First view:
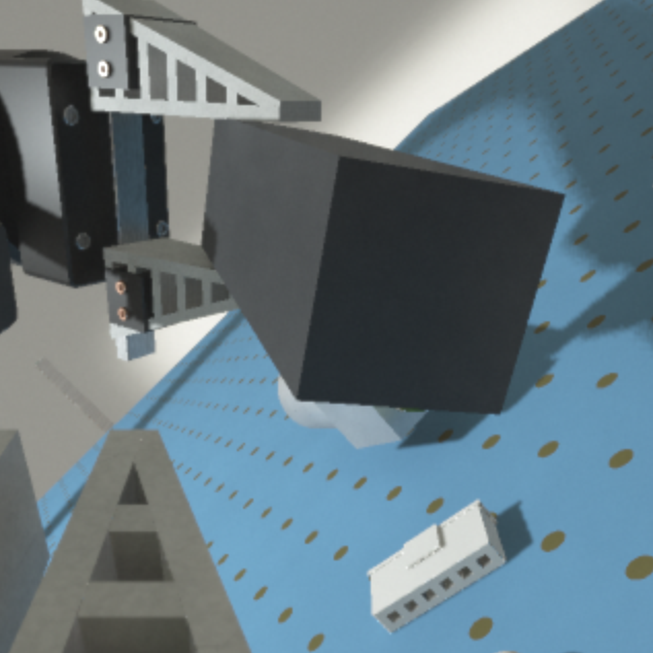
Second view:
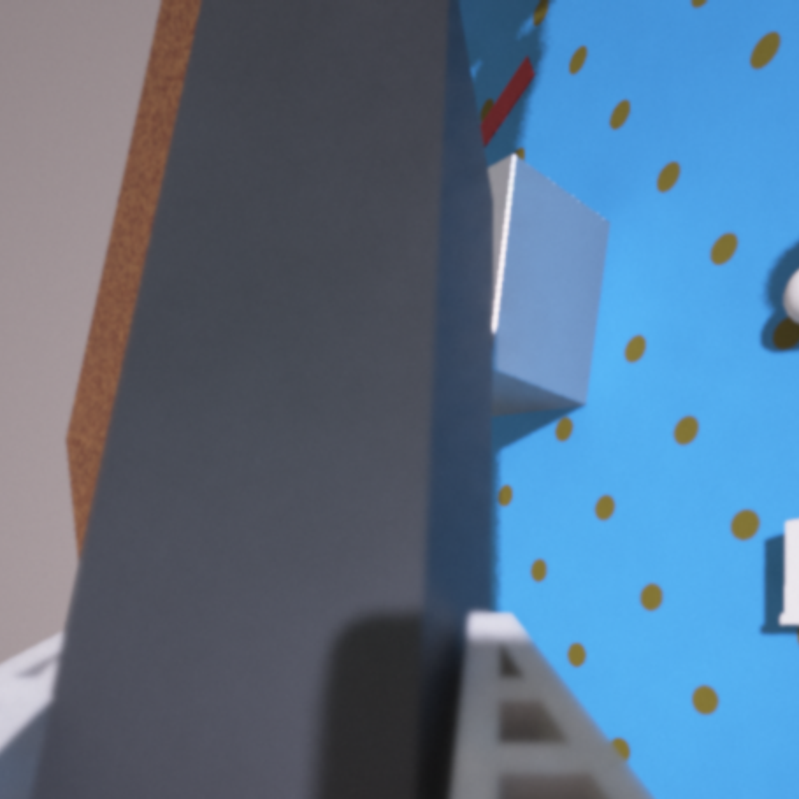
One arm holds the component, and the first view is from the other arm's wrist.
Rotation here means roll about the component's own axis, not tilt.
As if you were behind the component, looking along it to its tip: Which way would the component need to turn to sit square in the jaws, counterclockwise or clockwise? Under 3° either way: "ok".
Clockwise
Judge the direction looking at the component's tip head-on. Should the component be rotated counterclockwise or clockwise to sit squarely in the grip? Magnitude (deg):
8.1° counterclockwise
